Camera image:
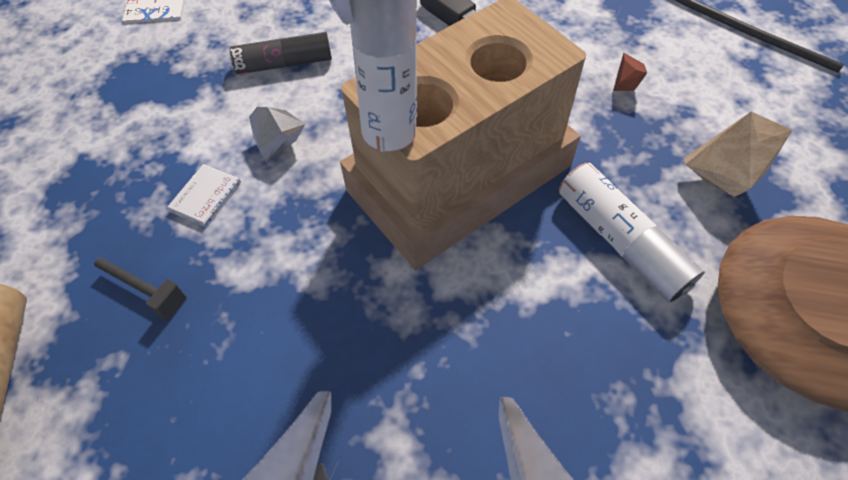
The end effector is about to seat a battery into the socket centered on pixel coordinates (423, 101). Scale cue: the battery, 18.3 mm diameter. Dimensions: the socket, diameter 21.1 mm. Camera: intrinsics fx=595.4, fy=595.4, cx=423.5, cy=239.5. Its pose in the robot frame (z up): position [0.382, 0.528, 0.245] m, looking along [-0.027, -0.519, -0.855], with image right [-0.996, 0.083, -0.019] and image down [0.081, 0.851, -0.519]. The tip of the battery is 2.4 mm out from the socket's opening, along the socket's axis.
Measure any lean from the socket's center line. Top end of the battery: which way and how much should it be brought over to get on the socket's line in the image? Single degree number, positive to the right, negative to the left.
-2°

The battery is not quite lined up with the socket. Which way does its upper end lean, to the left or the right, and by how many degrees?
To the right, 2°

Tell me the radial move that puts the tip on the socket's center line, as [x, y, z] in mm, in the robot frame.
[-12.9, -15.3, 0.0]

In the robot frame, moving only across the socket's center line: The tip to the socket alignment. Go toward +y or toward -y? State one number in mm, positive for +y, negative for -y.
-15

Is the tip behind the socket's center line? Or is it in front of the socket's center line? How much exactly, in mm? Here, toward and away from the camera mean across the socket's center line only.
16 mm in front

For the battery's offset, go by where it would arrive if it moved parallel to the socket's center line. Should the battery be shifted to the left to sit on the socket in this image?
No

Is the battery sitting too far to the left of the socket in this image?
Yes

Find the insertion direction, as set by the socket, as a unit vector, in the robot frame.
[0.00, 0.00, -1.00]

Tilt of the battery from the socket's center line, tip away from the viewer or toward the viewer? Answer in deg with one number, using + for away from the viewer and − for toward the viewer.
-1

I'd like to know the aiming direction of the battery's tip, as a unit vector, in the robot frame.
[0.03, 0.01, -1.00]

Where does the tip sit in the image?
(389, 132)

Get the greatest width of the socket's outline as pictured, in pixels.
59

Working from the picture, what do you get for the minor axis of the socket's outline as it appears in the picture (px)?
43

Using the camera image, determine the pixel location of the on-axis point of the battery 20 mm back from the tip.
(386, 87)

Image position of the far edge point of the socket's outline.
(421, 79)

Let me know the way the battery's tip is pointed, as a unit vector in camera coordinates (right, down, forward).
[-0.01, 0.53, 0.85]

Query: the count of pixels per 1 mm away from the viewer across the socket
2.1

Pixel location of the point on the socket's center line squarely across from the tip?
(423, 96)

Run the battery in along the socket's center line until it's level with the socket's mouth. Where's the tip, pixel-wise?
(389, 136)
